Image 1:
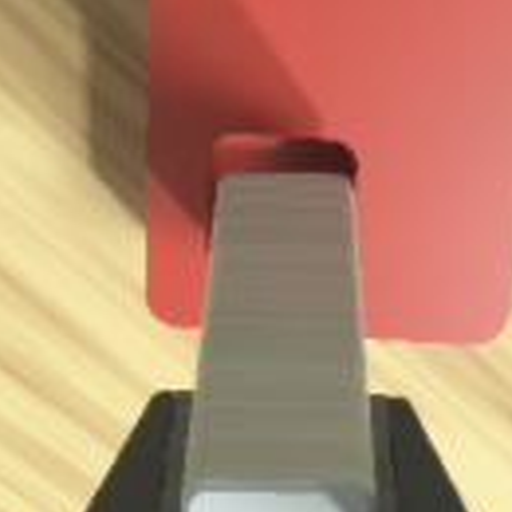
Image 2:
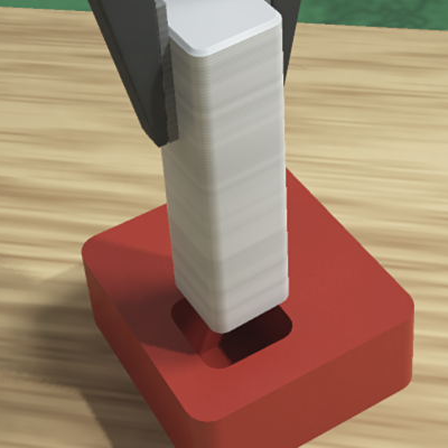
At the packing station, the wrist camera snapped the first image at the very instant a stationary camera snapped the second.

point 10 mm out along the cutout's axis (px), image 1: (279, 238)
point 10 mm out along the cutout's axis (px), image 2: (227, 282)
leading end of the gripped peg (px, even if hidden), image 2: (231, 289)
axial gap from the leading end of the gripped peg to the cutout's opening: 7.8 mm
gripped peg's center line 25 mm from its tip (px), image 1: (282, 333)
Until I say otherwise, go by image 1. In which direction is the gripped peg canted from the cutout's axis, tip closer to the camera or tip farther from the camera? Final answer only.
closer
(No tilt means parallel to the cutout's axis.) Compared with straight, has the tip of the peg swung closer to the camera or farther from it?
closer
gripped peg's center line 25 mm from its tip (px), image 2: (225, 194)
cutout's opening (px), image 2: (230, 318)
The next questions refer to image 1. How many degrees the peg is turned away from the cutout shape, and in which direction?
2° counterclockwise
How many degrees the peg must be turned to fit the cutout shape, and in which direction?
2° clockwise
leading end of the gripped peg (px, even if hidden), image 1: (284, 233)
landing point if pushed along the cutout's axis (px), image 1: (285, 208)
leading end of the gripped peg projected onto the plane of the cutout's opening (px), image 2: (234, 317)
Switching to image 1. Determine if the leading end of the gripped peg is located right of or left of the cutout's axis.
right
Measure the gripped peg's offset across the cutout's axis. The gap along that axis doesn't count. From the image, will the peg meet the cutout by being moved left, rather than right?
Yes
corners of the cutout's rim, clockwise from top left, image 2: (163, 307), (247, 267), (300, 330), (212, 375)
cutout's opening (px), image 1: (280, 207)
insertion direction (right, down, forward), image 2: [0.08, 0.82, 0.57]
